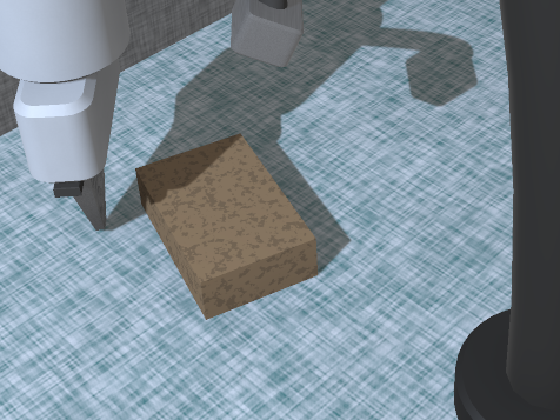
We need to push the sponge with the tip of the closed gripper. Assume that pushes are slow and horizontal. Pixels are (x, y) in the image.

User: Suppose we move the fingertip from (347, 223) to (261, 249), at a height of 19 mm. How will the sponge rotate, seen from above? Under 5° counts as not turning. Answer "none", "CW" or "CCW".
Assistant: CW
